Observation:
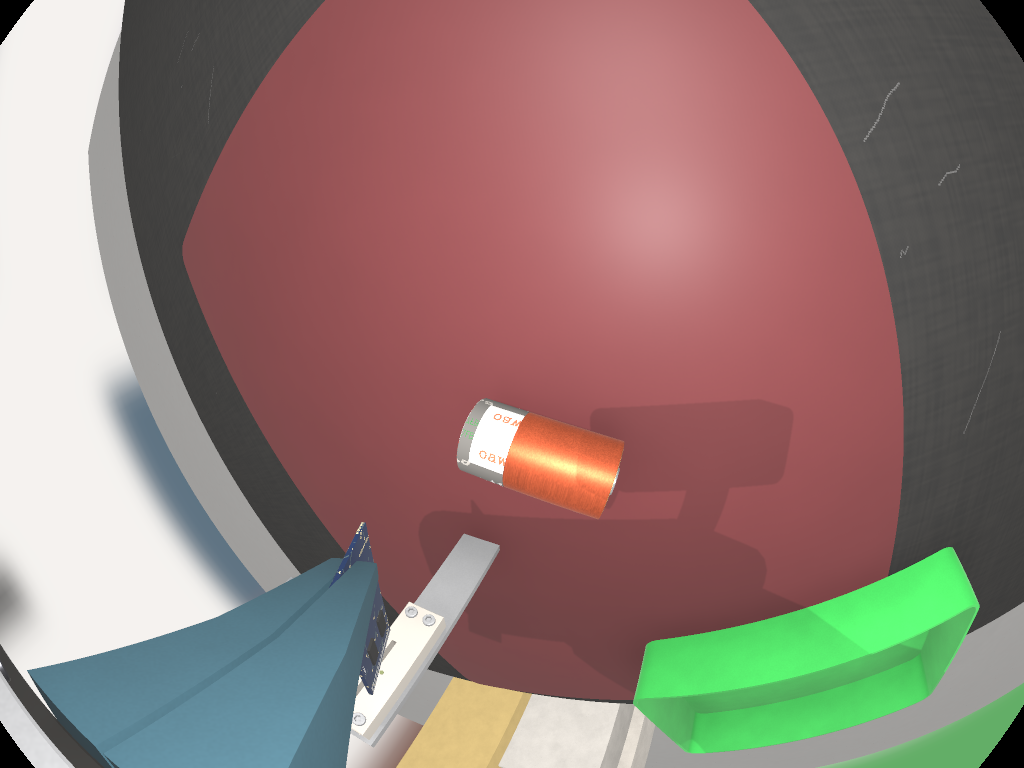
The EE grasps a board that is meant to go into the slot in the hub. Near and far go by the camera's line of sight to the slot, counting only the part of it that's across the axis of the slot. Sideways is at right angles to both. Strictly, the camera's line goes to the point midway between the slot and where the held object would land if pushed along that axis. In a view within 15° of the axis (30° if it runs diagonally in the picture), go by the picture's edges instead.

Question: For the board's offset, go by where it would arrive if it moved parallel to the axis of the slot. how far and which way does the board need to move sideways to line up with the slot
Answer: 4.1 mm left
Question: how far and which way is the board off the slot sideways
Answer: 4.1 mm right
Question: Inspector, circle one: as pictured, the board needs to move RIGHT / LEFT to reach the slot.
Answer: Left
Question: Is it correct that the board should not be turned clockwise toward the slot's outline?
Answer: No
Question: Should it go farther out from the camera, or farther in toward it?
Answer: Farther out from the camera, 7.4 mm.
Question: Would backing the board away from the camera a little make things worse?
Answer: No
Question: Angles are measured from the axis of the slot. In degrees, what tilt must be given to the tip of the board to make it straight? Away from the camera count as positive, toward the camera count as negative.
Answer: +4.1°
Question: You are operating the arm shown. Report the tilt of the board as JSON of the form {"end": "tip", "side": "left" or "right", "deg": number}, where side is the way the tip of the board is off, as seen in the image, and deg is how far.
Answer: {"end": "tip", "side": "left", "deg": 7.1}
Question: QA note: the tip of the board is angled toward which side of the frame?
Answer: Left
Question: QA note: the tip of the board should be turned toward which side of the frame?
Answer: Right
